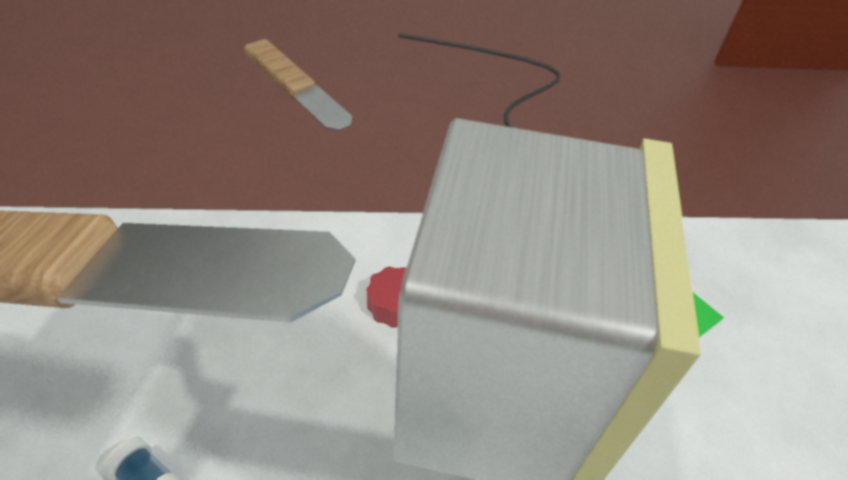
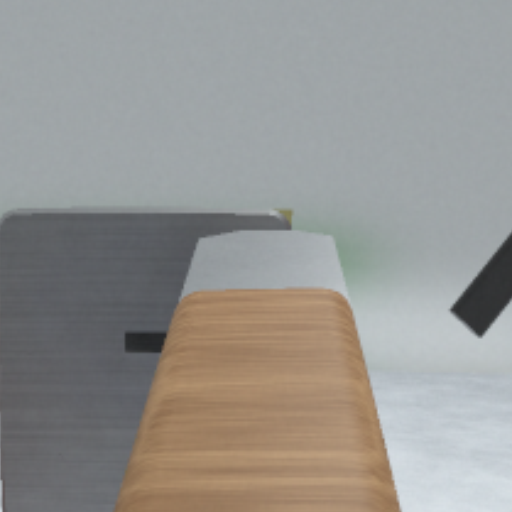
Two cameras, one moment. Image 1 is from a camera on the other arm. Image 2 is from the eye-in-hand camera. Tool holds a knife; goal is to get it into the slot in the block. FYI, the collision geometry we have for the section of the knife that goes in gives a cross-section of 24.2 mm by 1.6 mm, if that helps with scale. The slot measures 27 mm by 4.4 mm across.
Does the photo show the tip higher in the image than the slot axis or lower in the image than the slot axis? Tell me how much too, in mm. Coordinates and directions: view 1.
2.0 mm higher
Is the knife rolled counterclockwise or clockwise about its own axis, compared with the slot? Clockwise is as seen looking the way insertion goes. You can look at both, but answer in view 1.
Counterclockwise
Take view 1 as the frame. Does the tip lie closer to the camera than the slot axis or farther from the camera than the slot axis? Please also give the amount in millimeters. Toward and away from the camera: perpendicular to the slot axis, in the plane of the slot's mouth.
27.2 mm closer
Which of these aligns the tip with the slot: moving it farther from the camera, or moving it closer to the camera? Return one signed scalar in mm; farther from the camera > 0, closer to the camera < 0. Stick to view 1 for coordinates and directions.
27.2
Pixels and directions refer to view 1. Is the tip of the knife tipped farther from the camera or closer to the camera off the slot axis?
Closer
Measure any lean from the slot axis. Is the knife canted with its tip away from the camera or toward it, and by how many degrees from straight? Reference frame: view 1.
Tip toward the camera, 8.8°
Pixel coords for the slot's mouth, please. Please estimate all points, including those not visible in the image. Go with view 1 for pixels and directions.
(414,298)
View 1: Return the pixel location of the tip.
(348,276)
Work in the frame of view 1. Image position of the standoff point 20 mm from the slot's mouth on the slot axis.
(335,283)
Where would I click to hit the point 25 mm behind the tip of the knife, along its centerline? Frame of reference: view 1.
(236,269)
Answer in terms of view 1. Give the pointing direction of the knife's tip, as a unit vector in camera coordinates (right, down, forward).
[0.97, 0.04, -0.24]
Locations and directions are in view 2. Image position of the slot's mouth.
(190,343)
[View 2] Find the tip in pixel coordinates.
(266,232)
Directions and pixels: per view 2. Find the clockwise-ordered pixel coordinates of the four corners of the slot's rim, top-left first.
(124,331), (258,334), (257,355), (124,352)
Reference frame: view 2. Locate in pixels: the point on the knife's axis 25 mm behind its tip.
(265,262)
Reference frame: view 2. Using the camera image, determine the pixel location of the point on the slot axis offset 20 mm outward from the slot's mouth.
(182,355)
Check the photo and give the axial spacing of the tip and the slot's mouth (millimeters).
11.2
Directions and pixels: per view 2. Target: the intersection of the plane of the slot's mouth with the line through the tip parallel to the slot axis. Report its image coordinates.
(266,231)
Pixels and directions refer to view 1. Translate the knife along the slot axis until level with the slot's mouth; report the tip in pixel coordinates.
(403,287)
